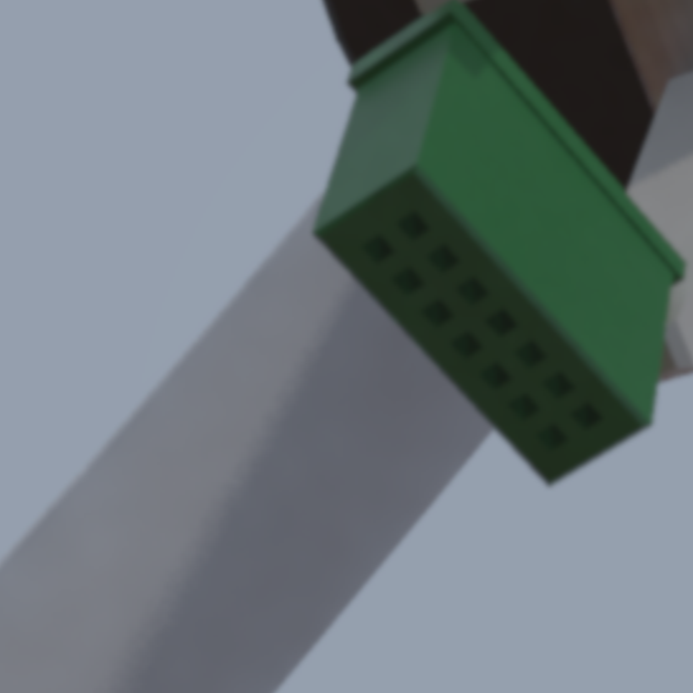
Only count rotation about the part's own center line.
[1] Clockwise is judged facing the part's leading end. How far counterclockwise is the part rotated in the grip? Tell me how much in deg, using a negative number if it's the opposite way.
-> 15
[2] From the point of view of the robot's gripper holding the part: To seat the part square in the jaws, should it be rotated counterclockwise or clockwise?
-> Counterclockwise
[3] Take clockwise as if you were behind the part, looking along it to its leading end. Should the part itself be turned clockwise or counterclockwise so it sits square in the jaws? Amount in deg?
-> Counterclockwise, 15°
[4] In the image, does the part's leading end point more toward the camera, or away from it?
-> Toward
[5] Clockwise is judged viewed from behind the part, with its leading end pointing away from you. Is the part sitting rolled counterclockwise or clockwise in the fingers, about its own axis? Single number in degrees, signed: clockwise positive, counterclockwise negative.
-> 15
